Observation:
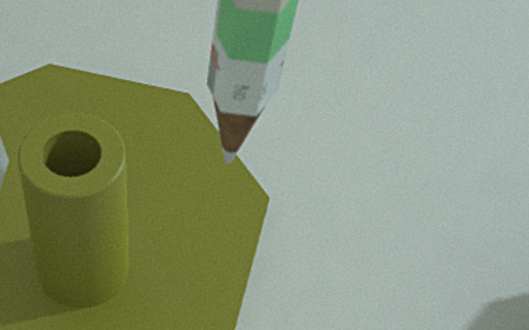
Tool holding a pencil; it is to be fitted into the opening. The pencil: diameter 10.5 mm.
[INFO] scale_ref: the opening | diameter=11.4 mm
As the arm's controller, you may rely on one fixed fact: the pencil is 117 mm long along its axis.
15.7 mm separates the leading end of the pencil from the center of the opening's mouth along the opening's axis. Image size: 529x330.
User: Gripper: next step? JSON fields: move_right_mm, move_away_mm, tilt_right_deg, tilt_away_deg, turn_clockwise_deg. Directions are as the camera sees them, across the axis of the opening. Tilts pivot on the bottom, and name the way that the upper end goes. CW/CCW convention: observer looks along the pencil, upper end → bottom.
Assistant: {"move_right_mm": -28.2, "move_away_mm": 14.2, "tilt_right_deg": -1, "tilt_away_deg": 10, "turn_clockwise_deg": 0}
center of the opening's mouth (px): (71, 153)
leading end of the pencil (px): (228, 160)
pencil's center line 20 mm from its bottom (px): (239, 99)
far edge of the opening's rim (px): (72, 130)
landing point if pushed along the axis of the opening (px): (222, 213)
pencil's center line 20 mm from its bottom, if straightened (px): (236, 81)
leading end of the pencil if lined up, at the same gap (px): (66, 98)
